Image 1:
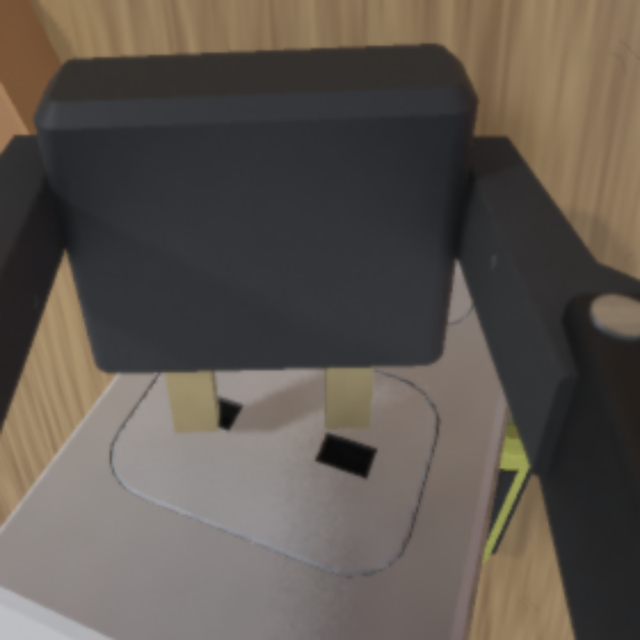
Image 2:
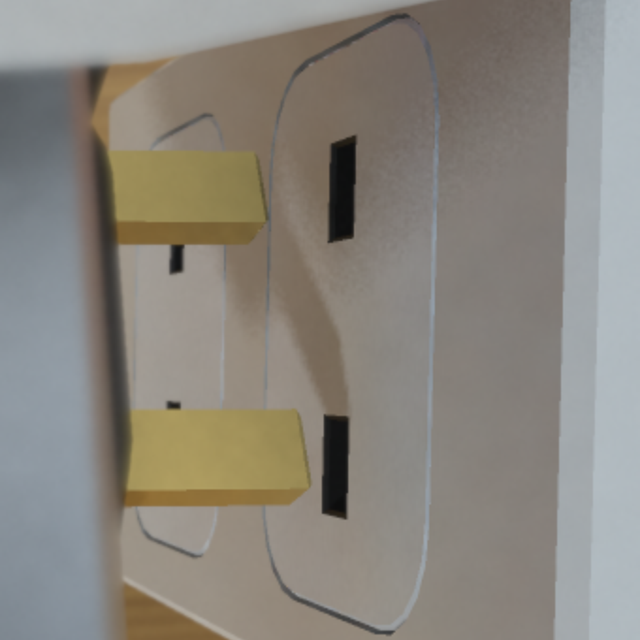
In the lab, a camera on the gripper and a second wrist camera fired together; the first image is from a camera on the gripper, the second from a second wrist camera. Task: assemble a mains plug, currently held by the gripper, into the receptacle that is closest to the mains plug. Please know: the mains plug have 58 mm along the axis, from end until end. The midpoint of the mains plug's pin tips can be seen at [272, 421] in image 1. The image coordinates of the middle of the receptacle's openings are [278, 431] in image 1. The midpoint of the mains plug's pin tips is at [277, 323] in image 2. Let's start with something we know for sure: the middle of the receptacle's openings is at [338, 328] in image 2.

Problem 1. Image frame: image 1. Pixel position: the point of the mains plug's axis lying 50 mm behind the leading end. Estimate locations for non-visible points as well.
[256, 134]
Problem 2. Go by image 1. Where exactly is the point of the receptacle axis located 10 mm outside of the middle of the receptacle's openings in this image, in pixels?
[279, 386]
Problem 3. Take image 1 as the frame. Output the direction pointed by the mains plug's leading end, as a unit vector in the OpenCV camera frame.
[0.05, 0.81, 0.58]
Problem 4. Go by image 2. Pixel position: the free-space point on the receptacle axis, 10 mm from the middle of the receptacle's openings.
[213, 325]
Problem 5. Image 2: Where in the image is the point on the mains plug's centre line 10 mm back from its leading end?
[151, 324]
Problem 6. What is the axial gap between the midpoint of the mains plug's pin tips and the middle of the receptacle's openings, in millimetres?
5.8 mm
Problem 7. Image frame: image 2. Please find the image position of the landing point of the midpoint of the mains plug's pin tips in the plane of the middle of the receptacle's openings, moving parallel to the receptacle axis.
[352, 325]
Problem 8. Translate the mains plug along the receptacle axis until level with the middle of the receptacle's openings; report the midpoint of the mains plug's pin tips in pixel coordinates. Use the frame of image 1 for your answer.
[271, 447]
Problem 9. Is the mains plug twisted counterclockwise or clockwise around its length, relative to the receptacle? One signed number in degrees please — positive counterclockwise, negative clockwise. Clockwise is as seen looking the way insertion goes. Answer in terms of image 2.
22.4
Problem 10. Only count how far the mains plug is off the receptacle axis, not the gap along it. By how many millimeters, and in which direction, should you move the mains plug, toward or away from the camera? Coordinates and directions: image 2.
3.1 mm away from the camera
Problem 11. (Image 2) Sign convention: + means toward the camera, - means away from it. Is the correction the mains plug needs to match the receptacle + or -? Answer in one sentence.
The correction is -.
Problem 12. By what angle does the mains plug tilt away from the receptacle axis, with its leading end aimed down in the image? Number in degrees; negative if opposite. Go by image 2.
-1.2
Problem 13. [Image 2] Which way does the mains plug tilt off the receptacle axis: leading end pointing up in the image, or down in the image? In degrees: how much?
Up, 1.2°
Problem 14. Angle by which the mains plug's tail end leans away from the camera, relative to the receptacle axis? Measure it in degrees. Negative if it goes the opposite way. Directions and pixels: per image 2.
-3.8
